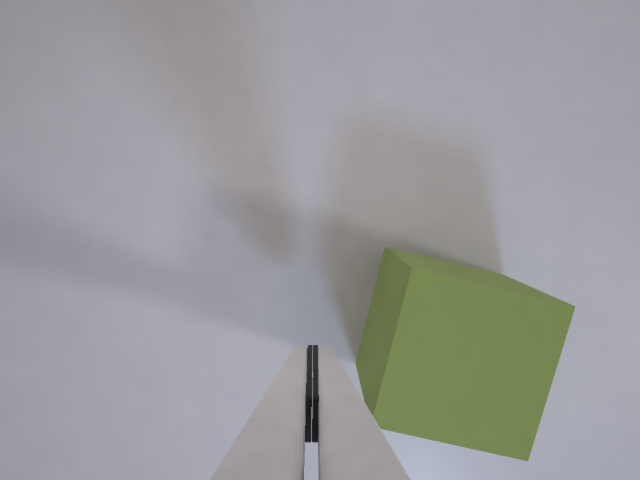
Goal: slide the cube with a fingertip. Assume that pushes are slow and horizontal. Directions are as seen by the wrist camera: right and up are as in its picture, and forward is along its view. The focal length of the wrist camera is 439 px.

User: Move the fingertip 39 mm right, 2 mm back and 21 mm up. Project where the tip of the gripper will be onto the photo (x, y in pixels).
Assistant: [421, 305]

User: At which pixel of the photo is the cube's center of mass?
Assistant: [446, 339]

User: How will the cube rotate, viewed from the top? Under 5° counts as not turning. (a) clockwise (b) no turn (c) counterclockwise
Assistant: a
